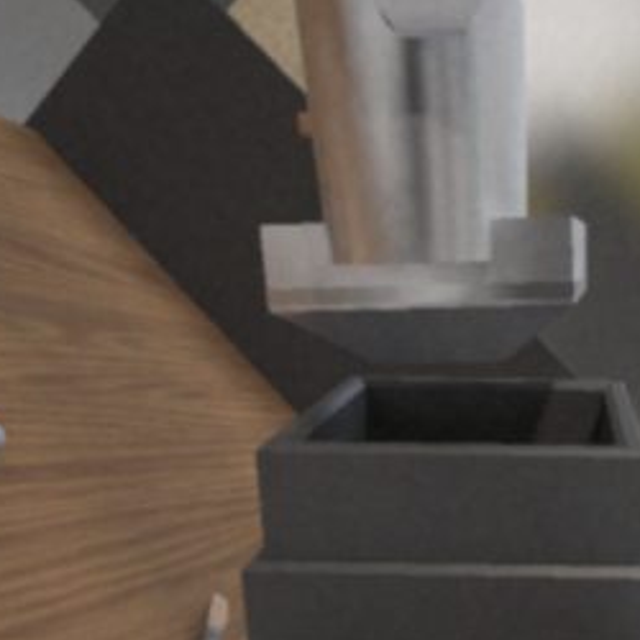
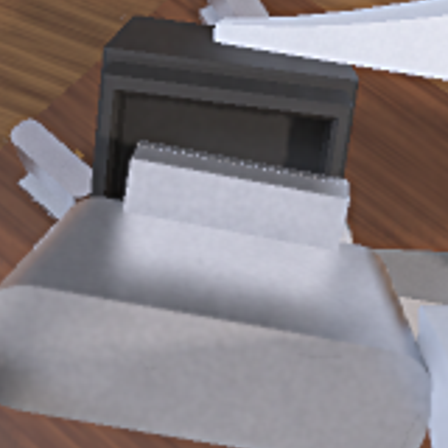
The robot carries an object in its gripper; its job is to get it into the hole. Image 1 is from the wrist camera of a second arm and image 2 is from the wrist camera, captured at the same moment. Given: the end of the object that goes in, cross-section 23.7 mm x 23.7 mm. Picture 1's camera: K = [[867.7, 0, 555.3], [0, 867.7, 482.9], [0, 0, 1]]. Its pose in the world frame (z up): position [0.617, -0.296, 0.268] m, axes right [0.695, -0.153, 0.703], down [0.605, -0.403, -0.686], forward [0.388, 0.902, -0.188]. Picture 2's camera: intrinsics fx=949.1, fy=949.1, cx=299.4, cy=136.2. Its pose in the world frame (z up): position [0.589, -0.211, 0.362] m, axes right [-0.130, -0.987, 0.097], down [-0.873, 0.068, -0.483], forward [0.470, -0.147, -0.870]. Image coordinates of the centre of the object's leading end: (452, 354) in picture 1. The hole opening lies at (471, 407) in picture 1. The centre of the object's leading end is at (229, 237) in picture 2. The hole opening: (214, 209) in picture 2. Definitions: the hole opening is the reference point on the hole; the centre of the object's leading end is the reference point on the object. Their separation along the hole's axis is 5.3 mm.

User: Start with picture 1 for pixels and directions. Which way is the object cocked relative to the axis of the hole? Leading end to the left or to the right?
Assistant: Right

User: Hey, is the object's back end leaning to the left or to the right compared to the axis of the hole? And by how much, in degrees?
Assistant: Left, 2 deg

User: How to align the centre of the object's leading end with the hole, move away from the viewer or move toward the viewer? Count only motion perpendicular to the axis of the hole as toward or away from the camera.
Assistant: Away

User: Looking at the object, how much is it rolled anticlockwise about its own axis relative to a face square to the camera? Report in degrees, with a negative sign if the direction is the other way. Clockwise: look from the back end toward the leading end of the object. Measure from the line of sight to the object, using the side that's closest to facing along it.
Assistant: -11

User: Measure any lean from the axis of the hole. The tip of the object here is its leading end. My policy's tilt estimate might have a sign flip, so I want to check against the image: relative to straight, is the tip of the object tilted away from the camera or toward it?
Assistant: The tip is tilted toward the camera.

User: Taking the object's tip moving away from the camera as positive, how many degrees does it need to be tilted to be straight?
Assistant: 2°

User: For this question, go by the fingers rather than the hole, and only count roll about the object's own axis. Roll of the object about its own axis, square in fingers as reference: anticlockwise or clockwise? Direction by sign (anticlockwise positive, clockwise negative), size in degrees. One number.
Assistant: -11

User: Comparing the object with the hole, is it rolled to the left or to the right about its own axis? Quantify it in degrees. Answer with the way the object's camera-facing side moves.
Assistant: Left, 3 deg

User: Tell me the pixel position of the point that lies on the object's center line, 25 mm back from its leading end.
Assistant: (434, 55)

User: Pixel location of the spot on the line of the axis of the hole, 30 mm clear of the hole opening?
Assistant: (466, 62)

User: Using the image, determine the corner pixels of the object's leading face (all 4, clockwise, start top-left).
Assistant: (377, 363), (407, 349), (518, 347), (504, 361)

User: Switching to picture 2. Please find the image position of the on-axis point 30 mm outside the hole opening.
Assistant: (200, 313)

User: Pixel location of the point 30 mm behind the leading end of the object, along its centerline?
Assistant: (206, 367)

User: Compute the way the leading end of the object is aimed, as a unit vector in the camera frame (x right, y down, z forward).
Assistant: [0.00, -0.29, 0.96]

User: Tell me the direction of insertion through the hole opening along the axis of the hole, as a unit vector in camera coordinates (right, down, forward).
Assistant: [-0.04, -0.26, 0.97]

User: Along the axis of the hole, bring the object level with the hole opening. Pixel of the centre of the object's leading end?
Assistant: (230, 222)

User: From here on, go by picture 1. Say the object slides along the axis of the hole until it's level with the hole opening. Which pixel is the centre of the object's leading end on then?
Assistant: (453, 412)
